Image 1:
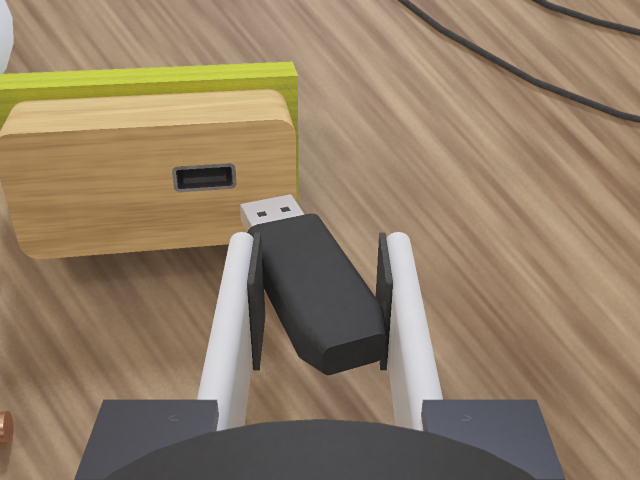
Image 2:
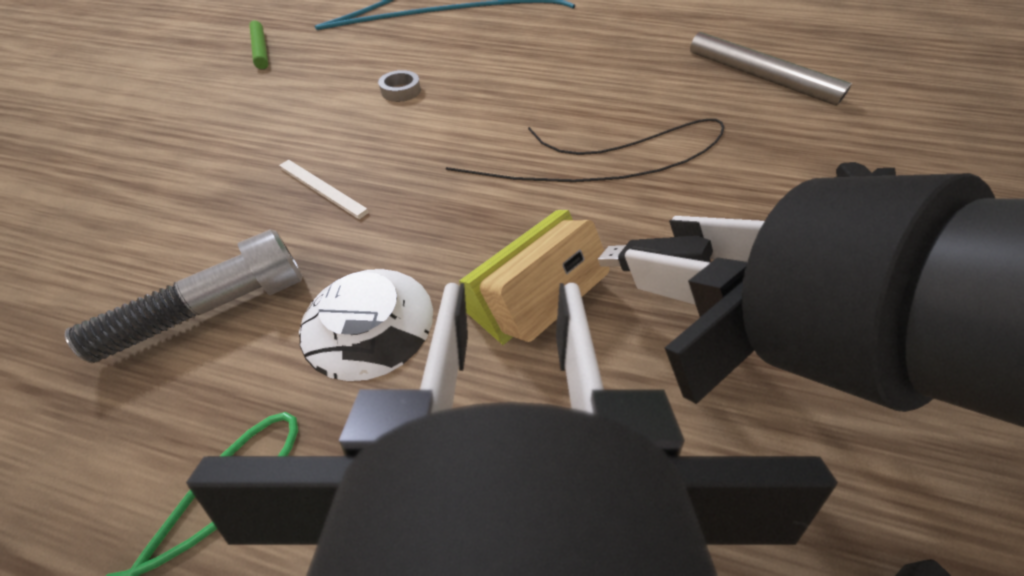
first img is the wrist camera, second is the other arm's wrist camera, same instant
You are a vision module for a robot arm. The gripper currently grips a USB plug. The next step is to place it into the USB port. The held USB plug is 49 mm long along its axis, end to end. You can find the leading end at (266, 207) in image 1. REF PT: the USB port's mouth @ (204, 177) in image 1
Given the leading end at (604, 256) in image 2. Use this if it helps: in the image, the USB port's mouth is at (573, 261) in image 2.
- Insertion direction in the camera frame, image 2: [-0.57, -0.12, 0.81]
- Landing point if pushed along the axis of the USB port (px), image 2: (593, 255)
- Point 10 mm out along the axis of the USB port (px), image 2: (588, 263)
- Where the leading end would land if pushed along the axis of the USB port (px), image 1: (262, 190)

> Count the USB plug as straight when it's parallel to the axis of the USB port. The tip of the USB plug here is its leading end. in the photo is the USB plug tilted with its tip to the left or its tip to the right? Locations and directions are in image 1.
left

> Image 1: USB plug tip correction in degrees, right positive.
11.9
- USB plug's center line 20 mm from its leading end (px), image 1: (296, 257)

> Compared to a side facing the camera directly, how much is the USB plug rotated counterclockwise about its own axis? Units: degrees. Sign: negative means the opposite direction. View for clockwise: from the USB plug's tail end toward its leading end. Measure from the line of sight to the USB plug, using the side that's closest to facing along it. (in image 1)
-23.6
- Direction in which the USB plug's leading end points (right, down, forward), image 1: [-0.36, -0.54, 0.76]

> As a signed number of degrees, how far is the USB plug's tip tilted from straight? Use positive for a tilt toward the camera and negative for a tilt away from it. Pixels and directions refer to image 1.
+2.1°

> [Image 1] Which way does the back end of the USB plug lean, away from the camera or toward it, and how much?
Away from the camera, 2.1 degrees.

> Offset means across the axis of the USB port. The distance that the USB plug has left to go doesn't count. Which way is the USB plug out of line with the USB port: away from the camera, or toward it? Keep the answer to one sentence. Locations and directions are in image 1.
It is out of line away from the camera.

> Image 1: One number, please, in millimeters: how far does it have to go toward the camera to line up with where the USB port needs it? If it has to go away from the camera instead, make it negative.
+5.0 mm
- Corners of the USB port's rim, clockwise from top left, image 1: (175, 169), (231, 166), (232, 185), (177, 189)
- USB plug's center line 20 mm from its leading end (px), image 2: (642, 254)

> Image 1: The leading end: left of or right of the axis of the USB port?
Right

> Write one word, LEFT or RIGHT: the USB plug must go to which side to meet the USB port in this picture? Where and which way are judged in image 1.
LEFT

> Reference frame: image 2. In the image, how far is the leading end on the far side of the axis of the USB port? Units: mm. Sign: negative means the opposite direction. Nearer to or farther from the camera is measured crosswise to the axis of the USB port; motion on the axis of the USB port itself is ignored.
13.1

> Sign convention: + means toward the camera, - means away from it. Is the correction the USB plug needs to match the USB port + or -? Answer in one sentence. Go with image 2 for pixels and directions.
The correction is +.

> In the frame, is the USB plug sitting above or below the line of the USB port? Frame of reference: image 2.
Above
